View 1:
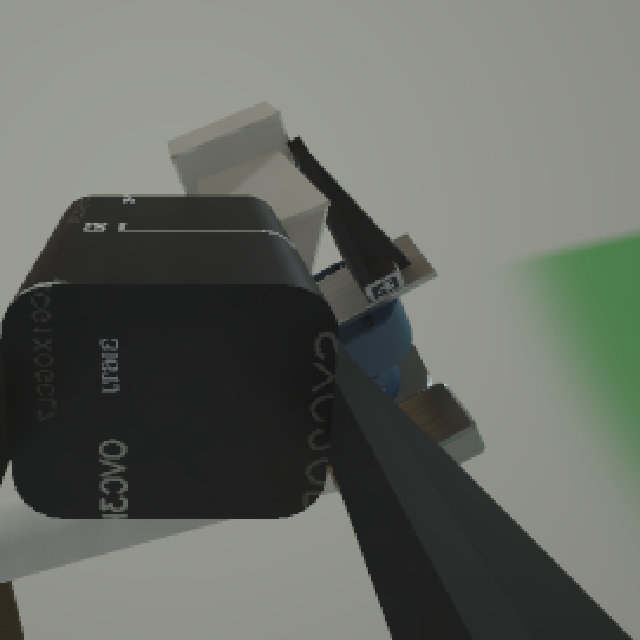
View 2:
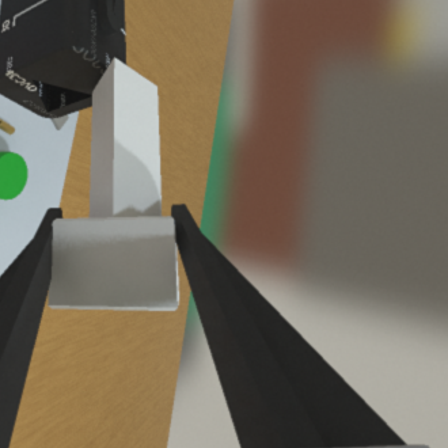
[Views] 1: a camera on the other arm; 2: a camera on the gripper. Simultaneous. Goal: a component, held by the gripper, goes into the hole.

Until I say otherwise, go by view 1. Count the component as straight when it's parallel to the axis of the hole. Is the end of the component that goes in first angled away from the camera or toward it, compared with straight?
away

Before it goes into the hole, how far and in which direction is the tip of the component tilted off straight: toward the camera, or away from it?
3° away from the camera

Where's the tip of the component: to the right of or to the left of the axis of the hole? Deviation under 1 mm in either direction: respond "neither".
right

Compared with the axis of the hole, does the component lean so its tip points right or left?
right

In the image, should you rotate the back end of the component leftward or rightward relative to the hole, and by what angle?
Rightward, 2°

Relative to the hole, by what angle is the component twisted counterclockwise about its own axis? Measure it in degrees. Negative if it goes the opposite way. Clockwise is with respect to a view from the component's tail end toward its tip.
-22
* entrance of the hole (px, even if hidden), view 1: (150, 261)
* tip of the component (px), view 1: (286, 254)
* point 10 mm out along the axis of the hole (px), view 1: (151, 248)
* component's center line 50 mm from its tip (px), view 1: (251, 197)
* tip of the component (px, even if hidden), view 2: (121, 77)
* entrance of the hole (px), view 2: (58, 96)
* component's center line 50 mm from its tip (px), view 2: (121, 192)
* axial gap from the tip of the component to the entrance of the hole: 1.0 mm
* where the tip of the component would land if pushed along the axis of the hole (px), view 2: (121, 75)
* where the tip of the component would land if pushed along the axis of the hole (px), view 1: (286, 255)

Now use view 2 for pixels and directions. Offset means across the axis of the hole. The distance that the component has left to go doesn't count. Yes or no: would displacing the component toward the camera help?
No

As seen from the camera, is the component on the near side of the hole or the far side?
near
